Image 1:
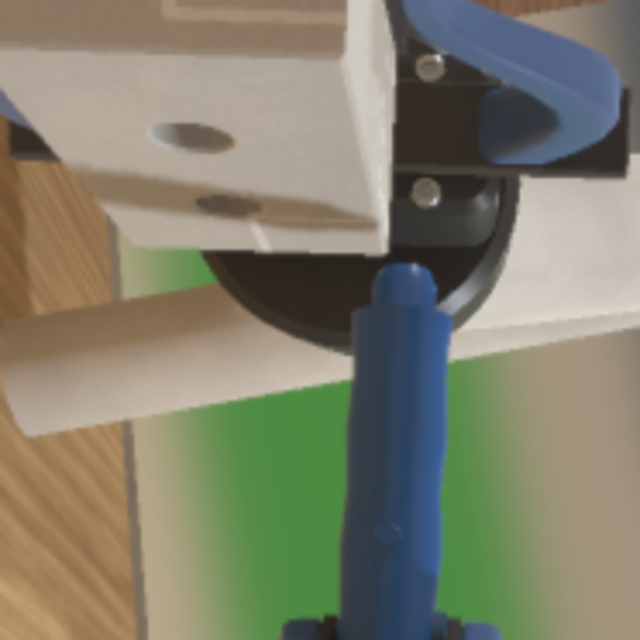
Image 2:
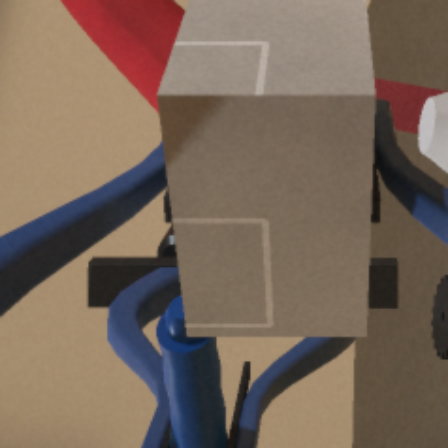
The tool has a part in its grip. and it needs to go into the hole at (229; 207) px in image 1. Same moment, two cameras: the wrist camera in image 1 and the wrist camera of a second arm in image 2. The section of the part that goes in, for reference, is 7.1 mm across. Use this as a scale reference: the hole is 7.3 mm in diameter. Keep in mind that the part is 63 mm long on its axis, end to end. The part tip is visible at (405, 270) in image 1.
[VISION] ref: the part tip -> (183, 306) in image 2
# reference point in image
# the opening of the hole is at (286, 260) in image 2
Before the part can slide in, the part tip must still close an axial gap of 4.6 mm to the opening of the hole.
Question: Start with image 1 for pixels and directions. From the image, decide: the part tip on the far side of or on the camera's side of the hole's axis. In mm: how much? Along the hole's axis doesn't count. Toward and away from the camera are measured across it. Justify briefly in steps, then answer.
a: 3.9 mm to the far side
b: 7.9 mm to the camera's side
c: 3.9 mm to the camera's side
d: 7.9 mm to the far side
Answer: Image 1: tip at (405, 270), hole at (229, 207)
Image 2: tip at (183, 306), hole at (286, 260)
Let g be the gap along the axis, d the offset away from image 1's camera, and s the offset to the right in image 1
s ≈ 19.4 mm
In image 1 it looks 5.2 mm out along the axis: 0.95 g + 0.3 d - 0.02 s = 5.2
In image 2 it looks 6.8 mm out along the axis: 0.67 g + 0.74 d + 0.04 s = 6.8
Solving: g = 4.6 mm, d = 3.9 mm
=> a
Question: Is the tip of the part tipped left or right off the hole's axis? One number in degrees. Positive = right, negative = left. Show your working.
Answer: Tip at (405, 270)
30 mm back along its center line: (390, 540)
If it were straight, that would be at (393, 540)
The difference has a component of 2.9 px left
At about 9.36 px/mm, that's 2.9 / 9.36 = 0.3 mm
Its tail end leans asin(0.3 / 30) = 1° that way, so its tip points right
=> 1
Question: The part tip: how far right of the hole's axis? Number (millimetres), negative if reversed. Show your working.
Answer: Tip at (405, 270), hole at (229, 207)
Gap along the axis ≈ 4.6 mm
Pushed straight in, it lands at (406, 231)
Its miss has a component of 178.6 px right
Scale that way ≈ 9.23 px/mm
Offset = 178.6 / 9.23 = 19.3 mm
=> 19.3
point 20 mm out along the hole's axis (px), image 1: (216, 390)
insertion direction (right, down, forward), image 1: [0.03, -0.98, 0.19]
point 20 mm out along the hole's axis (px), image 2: (288, 332)
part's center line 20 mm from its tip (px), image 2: (193, 377)
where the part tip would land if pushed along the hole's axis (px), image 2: (181, 289)
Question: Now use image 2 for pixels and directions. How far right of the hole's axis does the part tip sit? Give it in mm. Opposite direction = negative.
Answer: -19.5
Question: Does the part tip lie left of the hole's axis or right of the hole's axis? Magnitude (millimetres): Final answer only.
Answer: 19.5 mm left
